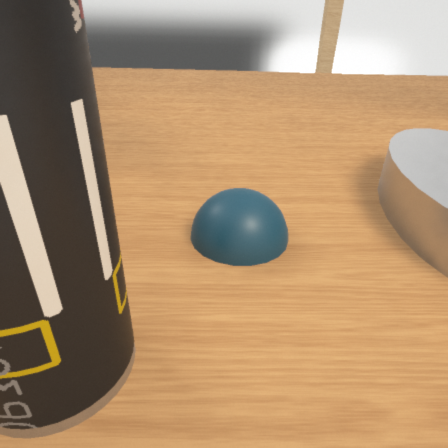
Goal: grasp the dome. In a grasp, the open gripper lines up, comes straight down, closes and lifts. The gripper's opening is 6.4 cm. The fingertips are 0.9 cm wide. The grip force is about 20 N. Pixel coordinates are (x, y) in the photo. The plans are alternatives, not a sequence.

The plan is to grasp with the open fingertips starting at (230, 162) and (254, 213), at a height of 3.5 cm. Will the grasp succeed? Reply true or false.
false

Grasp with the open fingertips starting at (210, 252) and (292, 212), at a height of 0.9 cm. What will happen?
It's held firmly, and lifts cleanly.

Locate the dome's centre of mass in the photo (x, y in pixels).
(240, 220)
